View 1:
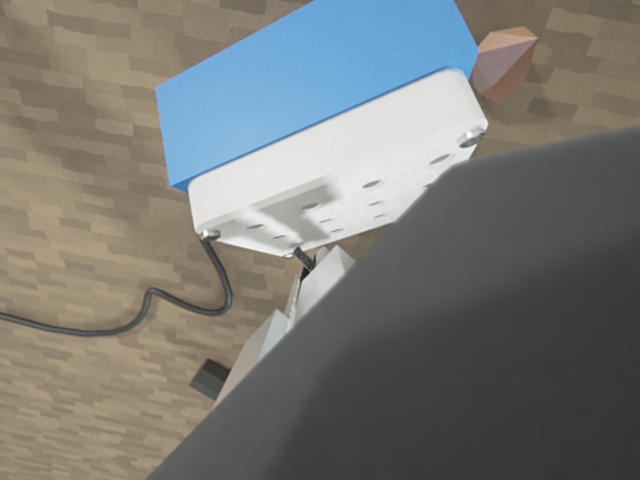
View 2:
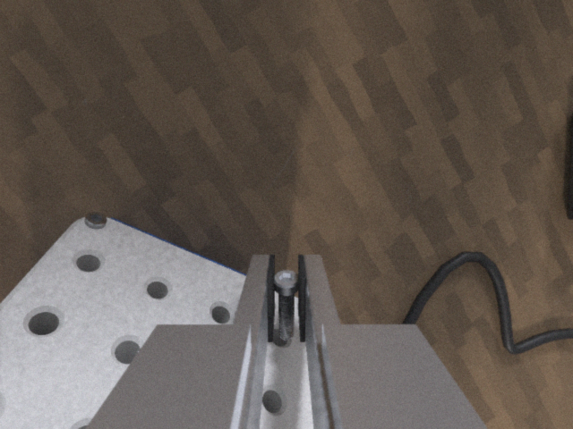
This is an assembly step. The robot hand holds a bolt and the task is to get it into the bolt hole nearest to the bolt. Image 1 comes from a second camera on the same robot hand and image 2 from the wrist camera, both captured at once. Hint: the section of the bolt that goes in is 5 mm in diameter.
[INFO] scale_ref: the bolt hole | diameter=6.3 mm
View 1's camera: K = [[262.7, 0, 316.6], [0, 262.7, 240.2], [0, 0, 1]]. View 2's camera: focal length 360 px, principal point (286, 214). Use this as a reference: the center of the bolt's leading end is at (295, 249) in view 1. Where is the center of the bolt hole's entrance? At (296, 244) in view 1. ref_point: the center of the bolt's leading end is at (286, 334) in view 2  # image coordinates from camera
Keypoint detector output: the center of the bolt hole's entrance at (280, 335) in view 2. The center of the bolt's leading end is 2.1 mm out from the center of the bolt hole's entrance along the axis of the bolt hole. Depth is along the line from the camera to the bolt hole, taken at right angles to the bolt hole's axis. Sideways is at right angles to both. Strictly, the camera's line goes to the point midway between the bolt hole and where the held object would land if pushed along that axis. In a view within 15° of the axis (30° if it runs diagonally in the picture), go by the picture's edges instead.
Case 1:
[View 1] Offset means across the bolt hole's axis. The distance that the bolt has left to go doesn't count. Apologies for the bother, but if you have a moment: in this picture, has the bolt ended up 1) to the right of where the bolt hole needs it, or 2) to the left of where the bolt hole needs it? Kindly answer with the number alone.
2

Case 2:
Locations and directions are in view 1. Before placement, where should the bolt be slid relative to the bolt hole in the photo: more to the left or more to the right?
It should be slid more to the right.

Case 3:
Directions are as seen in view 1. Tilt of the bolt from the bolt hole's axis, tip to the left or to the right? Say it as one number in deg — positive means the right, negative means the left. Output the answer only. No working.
-29

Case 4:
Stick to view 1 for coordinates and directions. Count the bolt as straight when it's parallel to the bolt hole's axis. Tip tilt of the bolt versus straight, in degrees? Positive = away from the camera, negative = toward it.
+4°
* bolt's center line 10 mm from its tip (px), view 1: (309, 263)
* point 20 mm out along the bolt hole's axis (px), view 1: (306, 283)
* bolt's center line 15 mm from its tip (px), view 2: (286, 301)
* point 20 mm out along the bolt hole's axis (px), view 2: (311, 302)
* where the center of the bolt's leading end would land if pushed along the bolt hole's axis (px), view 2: (283, 337)
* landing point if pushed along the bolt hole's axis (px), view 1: (294, 245)

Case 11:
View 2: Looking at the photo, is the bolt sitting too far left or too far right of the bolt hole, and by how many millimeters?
Too far right, 1.0 mm
